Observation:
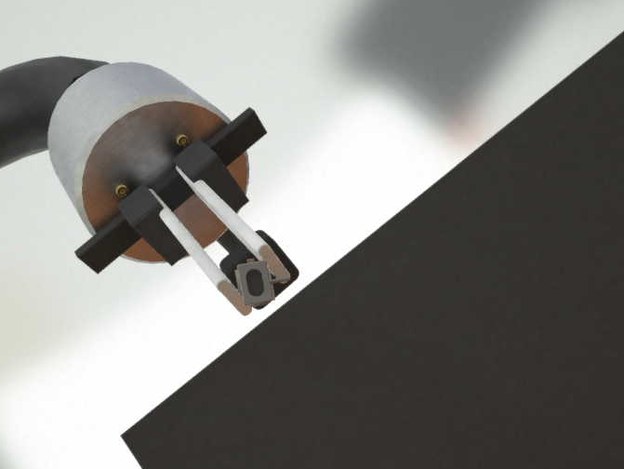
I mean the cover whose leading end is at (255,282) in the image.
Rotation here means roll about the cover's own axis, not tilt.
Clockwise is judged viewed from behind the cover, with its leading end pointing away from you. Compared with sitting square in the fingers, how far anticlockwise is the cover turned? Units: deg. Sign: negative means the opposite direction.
30.5

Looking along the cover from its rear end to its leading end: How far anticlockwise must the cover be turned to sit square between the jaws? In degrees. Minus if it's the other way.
-30.5
